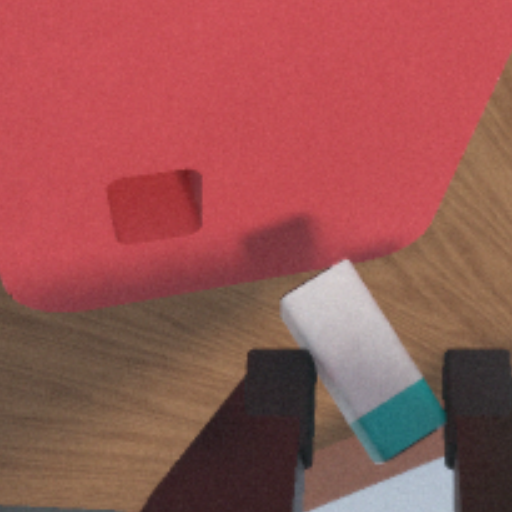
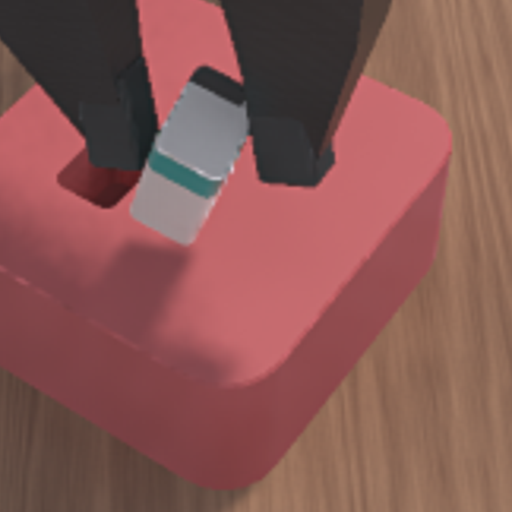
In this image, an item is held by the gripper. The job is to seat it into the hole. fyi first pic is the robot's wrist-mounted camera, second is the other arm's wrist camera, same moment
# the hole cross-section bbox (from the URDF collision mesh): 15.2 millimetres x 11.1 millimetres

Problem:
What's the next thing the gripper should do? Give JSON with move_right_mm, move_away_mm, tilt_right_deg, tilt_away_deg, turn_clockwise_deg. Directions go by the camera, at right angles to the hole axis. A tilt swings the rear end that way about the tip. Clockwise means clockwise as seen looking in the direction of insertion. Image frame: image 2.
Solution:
{"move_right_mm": -10.0, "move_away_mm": 15.5, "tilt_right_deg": -9, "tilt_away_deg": 20, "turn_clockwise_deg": 10}
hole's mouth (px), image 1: x=157, y=208
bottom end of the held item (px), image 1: x=311, y=287
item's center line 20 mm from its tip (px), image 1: x=393, y=415
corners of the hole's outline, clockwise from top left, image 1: x=104, y=180, x=202, y=166, x=202, y=233, x=116, y=246
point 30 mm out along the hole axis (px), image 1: x=215, y=436
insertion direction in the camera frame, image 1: [-0.29, -0.93, 0.24]
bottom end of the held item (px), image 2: x=180, y=191
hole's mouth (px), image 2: x=110, y=165
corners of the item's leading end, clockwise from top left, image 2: x=171, y=134, x=234, y=167, x=189, y=249, x=125, y=215
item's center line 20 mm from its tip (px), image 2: x=204, y=134
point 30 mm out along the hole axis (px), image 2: x=102, y=20
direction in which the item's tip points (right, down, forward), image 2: [-0.13, 0.42, 0.90]
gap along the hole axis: 11 mm
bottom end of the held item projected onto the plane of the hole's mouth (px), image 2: x=181, y=242
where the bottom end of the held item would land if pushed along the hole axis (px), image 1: x=290, y=213
